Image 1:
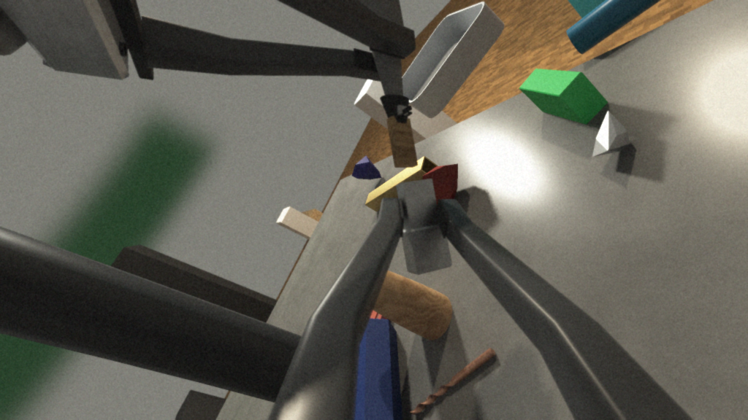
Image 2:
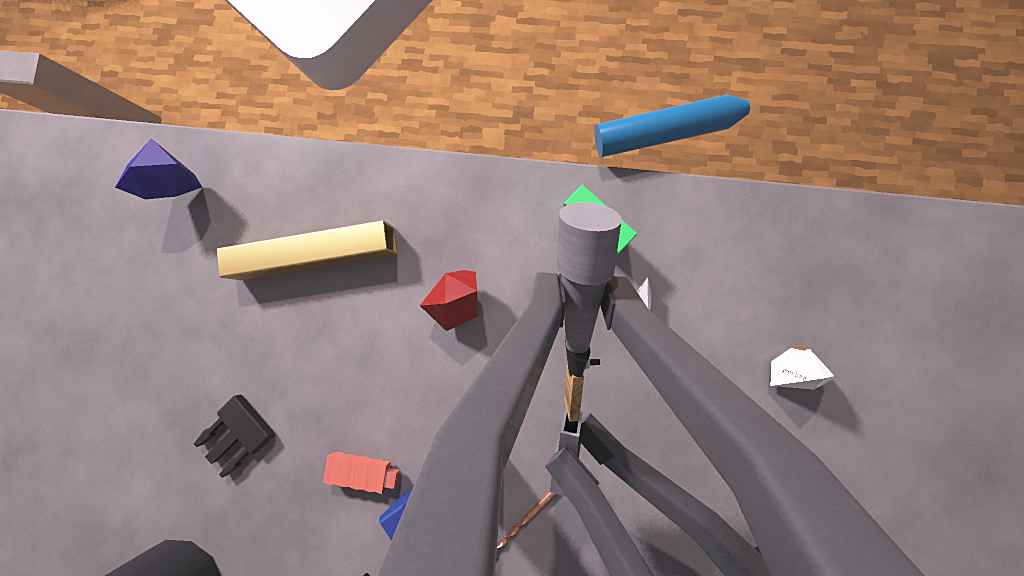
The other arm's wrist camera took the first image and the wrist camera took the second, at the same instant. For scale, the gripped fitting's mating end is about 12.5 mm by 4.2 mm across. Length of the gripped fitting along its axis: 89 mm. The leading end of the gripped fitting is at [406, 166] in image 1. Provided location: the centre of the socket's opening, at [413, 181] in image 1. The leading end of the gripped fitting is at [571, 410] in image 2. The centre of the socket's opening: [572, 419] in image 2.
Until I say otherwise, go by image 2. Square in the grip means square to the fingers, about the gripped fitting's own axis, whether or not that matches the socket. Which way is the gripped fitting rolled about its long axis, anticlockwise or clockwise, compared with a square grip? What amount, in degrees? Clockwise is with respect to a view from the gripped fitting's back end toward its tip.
anticlockwise, 6°
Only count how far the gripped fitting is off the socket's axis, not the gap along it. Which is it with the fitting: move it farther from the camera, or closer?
Move it farther from the camera, 2.0 mm.
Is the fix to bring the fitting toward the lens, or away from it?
Away from the lens, 2.0 mm.
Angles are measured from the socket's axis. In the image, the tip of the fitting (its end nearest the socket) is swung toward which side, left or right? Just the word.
right
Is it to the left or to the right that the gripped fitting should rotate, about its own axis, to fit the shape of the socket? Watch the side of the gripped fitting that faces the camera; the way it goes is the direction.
left
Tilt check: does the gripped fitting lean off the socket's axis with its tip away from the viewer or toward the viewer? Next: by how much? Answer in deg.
toward, 1°
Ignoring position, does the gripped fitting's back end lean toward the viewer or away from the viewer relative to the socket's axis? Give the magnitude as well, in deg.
away, 1°
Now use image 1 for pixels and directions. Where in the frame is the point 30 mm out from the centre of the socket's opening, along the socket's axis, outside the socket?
[403, 124]
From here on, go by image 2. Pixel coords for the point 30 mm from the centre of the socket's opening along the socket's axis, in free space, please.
[579, 370]
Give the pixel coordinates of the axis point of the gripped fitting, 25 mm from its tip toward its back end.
[575, 366]
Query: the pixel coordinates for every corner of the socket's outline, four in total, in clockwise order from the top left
[568, 406], [580, 409], [576, 433], [563, 430]
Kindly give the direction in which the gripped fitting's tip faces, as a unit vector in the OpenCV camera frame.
[0.01, 0.86, 0.52]
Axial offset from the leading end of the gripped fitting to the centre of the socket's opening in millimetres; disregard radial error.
8.3 mm
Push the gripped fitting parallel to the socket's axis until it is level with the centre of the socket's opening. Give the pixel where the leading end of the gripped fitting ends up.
[569, 422]
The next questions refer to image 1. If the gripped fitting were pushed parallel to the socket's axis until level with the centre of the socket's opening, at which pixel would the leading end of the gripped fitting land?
[409, 182]
